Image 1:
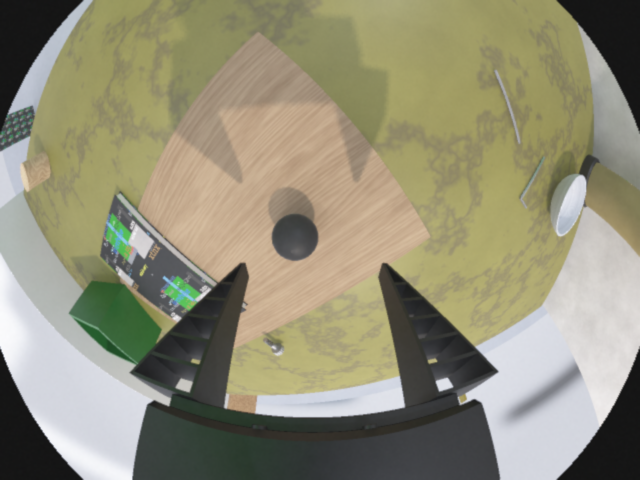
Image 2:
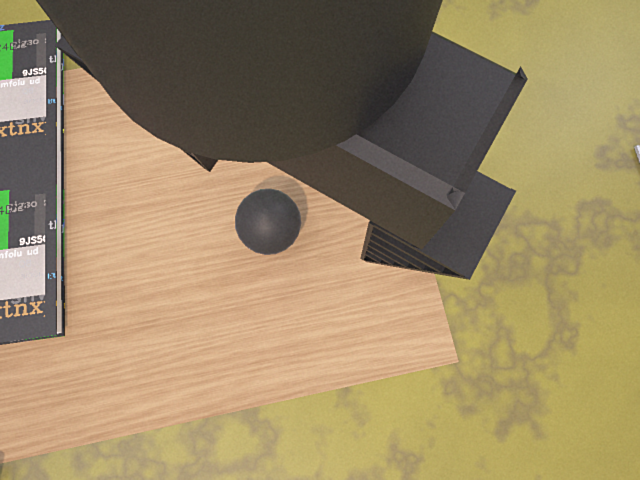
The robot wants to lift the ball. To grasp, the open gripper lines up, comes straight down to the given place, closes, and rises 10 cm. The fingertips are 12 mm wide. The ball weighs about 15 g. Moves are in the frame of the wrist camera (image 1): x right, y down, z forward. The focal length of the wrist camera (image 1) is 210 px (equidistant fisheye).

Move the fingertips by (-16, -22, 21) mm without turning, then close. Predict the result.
It slips out of the fingers as they lift.

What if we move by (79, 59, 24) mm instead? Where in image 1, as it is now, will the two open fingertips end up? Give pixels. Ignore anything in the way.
(364, 340) and (451, 328)

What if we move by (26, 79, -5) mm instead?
(292, 384) and (407, 375)
